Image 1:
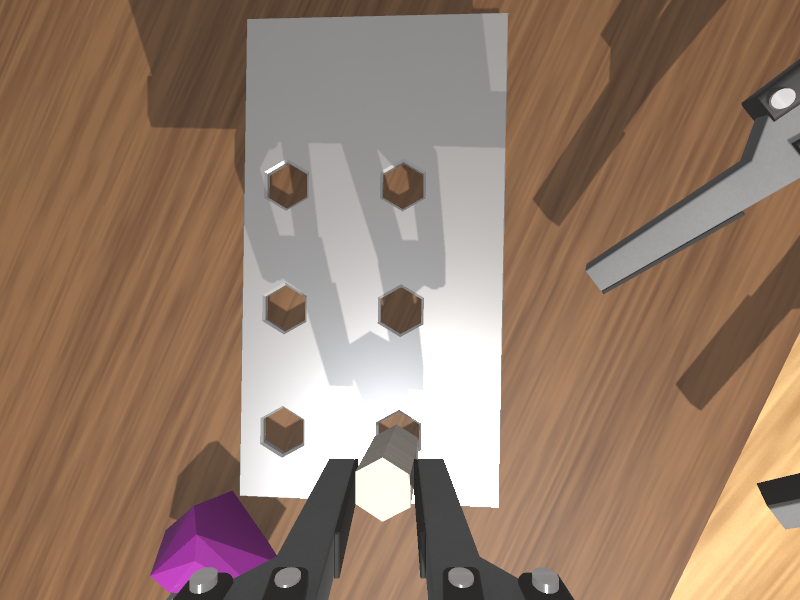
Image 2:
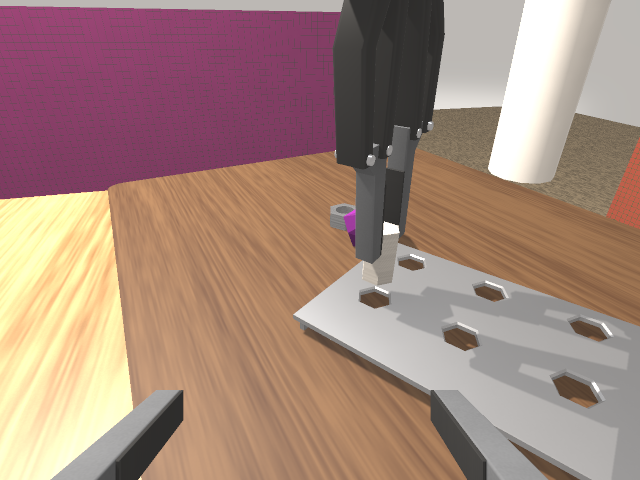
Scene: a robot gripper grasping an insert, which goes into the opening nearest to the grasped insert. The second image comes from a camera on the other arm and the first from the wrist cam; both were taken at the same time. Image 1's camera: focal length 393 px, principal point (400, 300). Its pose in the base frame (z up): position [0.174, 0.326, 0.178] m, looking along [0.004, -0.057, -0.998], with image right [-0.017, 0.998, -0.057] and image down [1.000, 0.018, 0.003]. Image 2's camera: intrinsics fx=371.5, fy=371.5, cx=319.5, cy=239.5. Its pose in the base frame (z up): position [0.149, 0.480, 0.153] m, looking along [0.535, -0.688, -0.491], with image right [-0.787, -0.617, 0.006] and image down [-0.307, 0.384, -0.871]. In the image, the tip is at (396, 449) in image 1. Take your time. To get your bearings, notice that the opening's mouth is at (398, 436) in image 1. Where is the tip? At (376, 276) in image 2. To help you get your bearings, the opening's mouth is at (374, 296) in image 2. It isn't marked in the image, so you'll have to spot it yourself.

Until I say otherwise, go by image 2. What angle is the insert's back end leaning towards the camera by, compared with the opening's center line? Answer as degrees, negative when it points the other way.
-4
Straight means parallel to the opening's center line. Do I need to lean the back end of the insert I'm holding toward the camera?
Yes.
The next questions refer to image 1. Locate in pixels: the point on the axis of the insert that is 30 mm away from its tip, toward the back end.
(383, 487)
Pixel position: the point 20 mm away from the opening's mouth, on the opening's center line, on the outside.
(395, 454)
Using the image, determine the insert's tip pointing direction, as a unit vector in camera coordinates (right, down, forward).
[0.13, -0.01, 0.99]
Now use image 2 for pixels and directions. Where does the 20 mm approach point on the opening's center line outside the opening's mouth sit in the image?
(377, 269)
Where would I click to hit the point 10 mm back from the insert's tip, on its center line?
(378, 261)
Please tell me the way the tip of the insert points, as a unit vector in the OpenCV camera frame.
[-0.05, 0.90, 0.44]
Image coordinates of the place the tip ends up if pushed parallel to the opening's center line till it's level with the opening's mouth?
(374, 297)
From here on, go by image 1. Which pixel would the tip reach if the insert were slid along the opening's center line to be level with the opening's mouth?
(398, 436)
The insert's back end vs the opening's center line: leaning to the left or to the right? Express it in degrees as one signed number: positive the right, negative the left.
-4
